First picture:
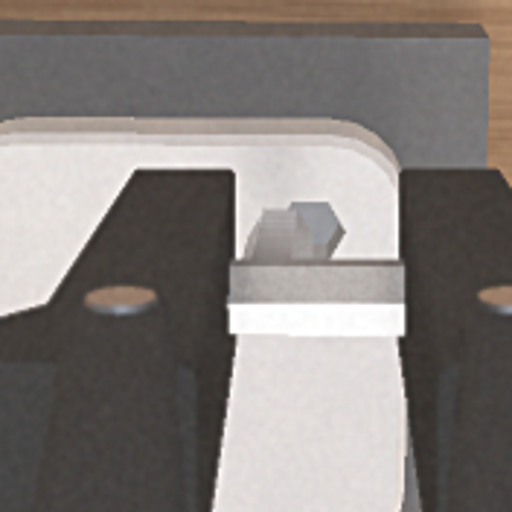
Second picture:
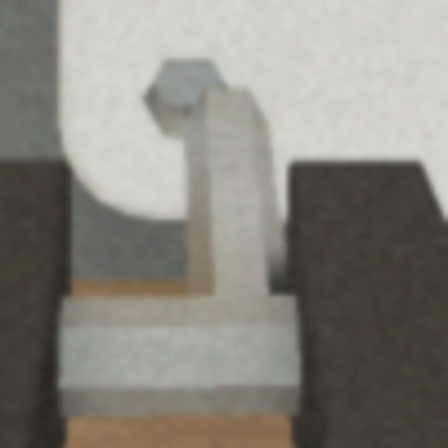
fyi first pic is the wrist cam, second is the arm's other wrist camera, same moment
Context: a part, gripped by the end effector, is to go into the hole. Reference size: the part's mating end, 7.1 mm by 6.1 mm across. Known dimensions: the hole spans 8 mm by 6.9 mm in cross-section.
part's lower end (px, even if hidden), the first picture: (280, 236)
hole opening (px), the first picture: (310, 232)
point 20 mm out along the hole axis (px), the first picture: (309, 281)
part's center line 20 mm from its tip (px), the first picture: (275, 268)
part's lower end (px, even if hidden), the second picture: (226, 120)
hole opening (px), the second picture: (188, 99)
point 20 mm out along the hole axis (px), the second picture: (189, 194)
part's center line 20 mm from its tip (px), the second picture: (235, 244)
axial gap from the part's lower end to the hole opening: 4 mm
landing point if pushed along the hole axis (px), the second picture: (225, 104)
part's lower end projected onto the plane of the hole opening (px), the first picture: (281, 228)
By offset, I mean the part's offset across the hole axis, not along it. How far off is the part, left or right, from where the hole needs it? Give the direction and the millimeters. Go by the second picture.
3 mm right
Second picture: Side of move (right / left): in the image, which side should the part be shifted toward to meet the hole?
Left
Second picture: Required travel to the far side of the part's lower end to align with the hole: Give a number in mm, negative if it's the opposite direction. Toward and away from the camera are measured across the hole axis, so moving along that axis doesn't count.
-1
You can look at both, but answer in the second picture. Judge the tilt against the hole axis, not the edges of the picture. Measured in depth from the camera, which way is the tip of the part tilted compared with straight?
Toward the camera
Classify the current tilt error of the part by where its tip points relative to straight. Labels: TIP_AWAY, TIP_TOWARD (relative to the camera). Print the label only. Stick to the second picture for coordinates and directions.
TIP_TOWARD
